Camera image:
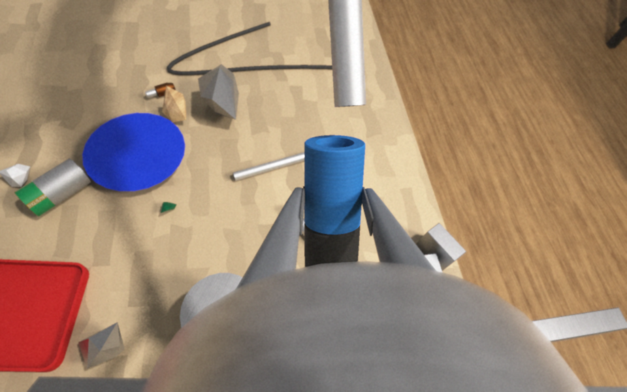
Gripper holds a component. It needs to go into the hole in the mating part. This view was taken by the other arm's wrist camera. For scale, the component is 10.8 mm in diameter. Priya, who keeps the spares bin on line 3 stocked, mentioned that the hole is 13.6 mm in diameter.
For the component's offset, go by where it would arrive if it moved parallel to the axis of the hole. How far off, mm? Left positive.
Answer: -5 mm
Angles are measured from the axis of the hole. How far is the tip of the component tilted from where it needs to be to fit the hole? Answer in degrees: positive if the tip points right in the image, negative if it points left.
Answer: +5°
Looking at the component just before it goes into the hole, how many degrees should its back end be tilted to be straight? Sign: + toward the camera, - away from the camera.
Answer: +11°
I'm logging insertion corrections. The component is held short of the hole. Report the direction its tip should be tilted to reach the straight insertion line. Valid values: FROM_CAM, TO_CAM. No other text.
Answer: FROM_CAM
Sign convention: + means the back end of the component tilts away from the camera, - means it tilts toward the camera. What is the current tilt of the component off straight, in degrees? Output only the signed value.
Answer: +11
